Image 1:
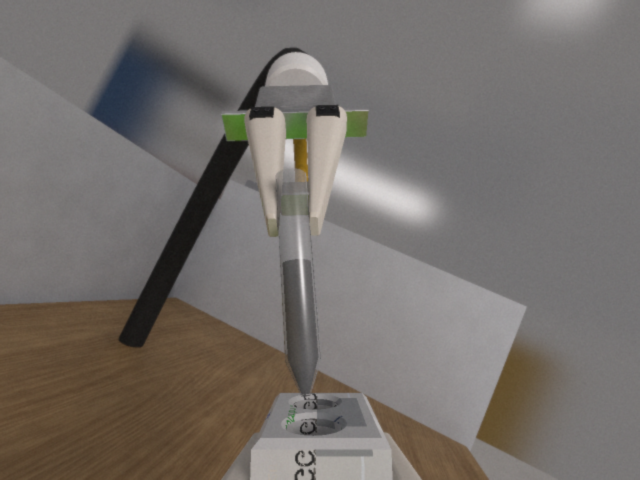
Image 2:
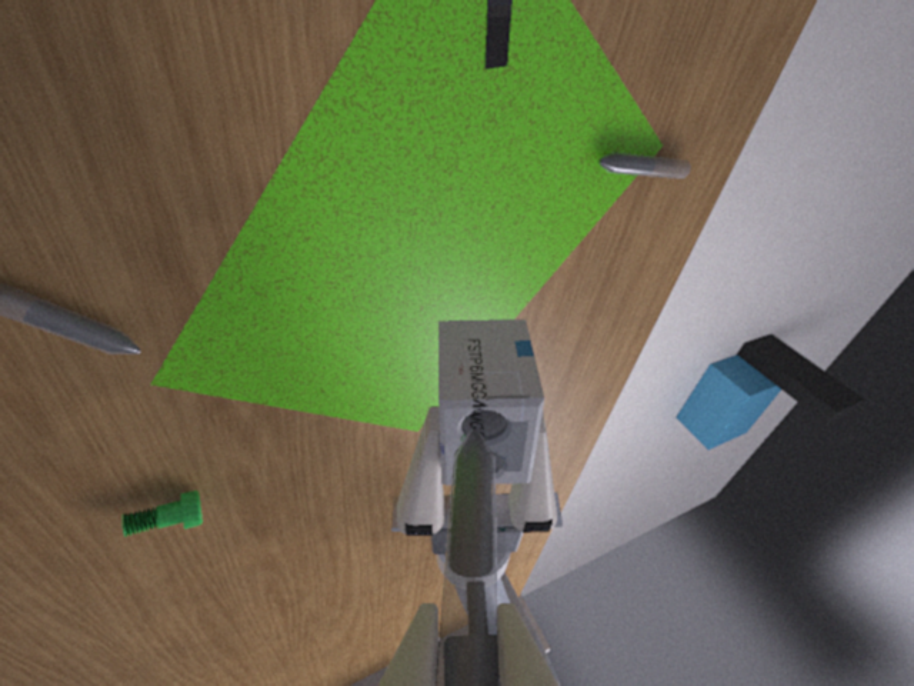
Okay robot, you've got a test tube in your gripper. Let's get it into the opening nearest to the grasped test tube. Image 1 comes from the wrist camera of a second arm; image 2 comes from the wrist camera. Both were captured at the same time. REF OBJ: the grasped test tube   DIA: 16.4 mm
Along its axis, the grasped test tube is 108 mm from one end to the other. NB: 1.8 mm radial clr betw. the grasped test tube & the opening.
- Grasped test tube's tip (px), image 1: [305, 395]
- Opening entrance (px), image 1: [315, 400]
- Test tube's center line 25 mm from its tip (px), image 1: [301, 336]
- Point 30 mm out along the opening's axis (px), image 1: [315, 330]
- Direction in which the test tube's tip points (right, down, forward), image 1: [0.09, 0.95, -0.30]
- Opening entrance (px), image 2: [484, 428]
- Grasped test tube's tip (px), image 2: [475, 432]
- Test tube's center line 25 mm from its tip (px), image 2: [473, 478]
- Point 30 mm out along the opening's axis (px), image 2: [490, 490]
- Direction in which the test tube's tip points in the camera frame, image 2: [0.05, -0.54, 0.84]
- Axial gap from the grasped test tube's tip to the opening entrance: 2.1 mm
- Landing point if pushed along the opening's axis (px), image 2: [474, 429]
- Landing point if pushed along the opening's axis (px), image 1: [305, 400]

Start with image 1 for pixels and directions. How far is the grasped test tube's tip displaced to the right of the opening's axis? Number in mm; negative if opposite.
-4.2

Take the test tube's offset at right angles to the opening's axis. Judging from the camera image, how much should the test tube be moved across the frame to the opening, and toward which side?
4.2 mm toward the right

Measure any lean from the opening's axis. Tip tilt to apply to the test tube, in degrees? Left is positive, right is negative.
+5°

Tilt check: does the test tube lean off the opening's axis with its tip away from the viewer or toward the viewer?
Toward

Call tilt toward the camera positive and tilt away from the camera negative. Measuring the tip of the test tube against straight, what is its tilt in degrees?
+7°

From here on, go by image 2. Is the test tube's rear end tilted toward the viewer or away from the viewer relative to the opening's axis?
Toward

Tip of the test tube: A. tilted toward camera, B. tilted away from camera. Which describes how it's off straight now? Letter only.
B
